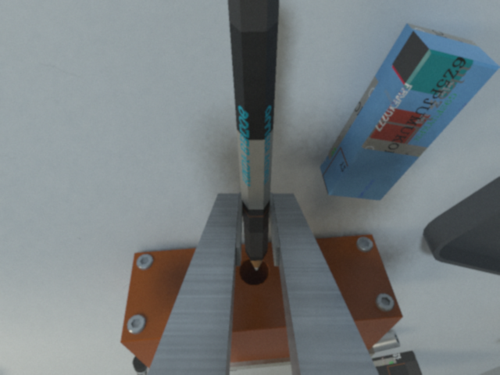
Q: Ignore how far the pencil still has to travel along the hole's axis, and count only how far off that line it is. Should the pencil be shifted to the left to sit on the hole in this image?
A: Yes
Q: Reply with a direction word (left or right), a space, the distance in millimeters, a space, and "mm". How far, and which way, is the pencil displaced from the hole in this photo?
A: right 1 mm
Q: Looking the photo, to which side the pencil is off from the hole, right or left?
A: Right
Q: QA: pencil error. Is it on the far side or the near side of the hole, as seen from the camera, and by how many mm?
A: Near side, 4 mm
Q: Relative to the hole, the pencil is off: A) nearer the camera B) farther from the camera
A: A
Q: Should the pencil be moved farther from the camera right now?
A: Yes
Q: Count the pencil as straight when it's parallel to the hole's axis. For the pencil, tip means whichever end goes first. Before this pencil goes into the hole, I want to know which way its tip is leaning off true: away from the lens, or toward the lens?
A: Away from the lens
